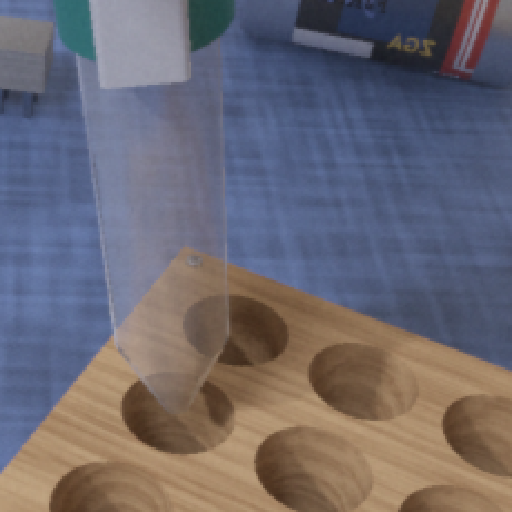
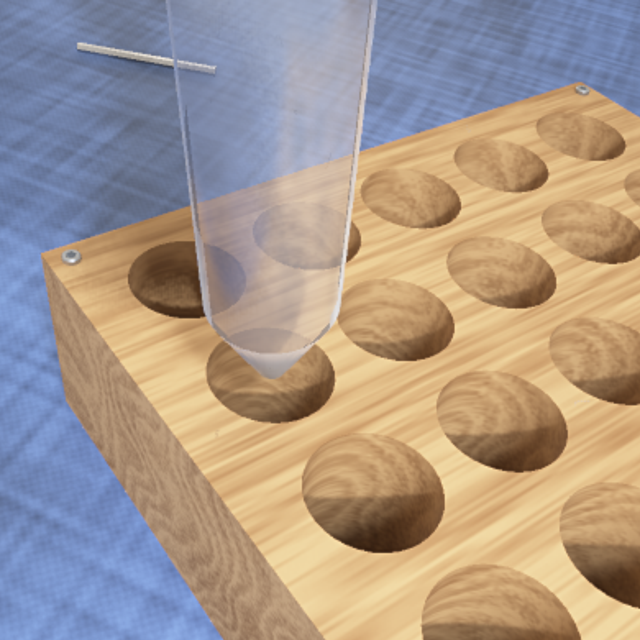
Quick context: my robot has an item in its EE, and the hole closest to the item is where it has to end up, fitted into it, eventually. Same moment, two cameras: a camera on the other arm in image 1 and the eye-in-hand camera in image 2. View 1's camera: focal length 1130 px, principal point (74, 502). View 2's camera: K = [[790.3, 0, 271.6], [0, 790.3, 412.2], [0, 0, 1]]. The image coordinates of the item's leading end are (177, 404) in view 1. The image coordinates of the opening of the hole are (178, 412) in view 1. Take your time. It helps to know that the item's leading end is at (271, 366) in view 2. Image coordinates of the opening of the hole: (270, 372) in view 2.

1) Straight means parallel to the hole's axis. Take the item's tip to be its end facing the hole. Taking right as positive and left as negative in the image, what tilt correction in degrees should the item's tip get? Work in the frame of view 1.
-11°
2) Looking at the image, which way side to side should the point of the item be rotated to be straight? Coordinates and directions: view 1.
Left
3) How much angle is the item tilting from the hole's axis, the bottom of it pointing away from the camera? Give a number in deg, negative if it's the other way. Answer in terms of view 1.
2
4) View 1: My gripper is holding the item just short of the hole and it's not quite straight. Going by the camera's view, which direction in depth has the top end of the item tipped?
Toward the camera
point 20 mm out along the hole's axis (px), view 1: (189, 351)
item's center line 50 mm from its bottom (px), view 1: (163, 237)
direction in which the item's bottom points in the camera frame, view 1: [0.13, 0.63, 0.77]
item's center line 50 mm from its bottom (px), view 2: (271, 191)
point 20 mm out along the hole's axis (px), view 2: (279, 303)
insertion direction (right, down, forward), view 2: [-0.09, 0.64, 0.76]
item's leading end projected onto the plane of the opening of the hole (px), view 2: (270, 375)
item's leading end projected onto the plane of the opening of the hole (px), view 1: (175, 412)
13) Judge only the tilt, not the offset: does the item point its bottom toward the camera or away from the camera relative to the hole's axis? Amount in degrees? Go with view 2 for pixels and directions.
away, 10 deg
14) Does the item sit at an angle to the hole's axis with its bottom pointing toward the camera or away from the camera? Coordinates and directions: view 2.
away
